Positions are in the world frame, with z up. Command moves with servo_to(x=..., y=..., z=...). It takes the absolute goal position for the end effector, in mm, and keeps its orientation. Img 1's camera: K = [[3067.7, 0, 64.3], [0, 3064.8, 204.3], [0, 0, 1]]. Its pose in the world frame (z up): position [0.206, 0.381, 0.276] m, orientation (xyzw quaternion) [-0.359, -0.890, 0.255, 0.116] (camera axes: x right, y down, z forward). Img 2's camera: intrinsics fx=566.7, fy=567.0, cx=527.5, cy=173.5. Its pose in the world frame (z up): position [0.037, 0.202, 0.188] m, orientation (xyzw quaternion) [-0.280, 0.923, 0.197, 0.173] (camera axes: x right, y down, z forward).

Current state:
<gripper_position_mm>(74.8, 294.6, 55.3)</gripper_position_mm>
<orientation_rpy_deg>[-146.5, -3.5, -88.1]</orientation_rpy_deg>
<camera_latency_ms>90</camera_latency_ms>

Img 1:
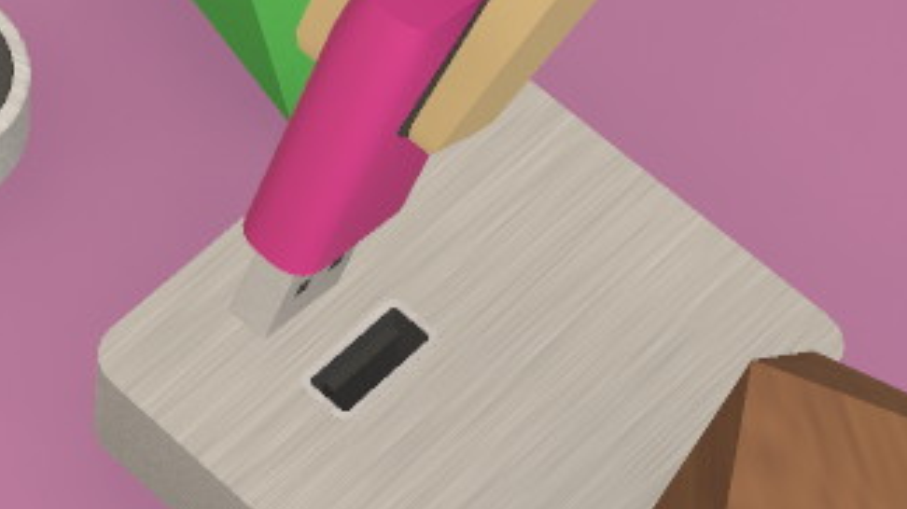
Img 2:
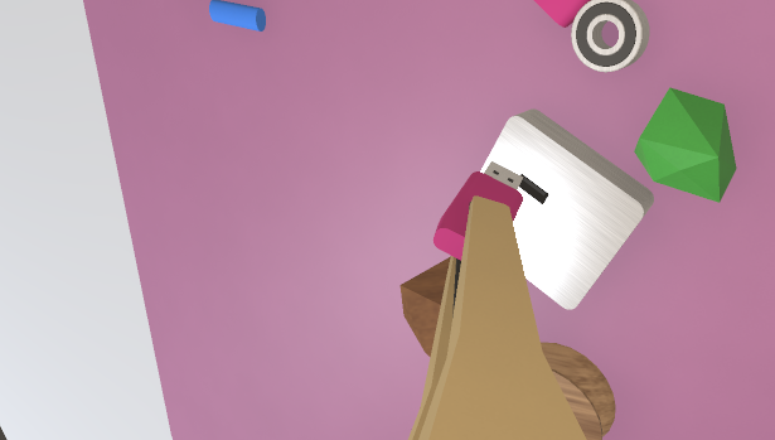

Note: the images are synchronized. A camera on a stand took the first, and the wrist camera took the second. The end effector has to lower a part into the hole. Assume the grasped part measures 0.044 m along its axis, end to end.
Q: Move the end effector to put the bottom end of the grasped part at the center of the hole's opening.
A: servo_to(x=67.2, y=300.6, z=41.8)
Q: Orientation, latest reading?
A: [-146.5, -3.5, -88.1]
